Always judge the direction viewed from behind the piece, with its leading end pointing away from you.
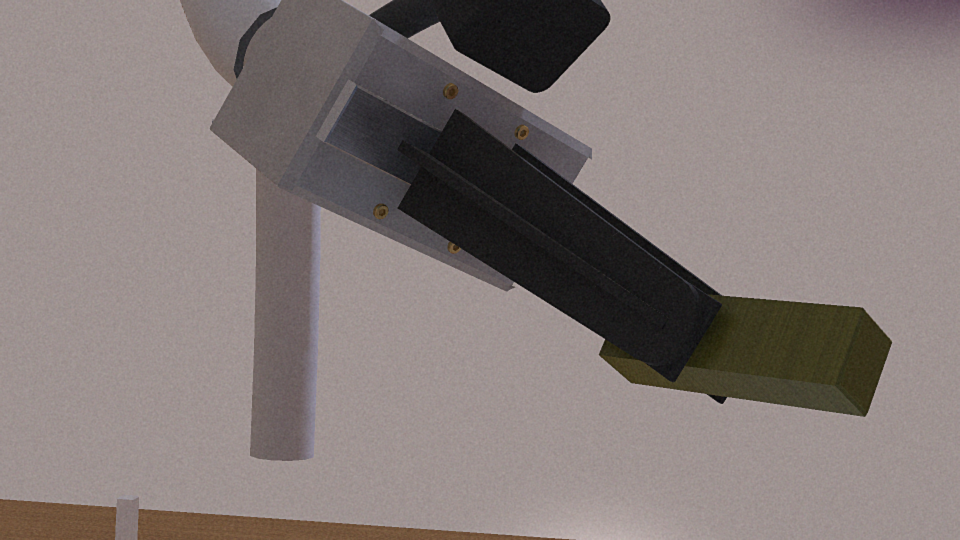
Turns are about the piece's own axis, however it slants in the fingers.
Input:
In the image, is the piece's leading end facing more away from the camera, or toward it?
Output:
toward
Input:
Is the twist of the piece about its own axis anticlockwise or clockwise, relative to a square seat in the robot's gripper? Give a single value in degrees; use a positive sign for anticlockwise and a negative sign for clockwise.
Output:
12
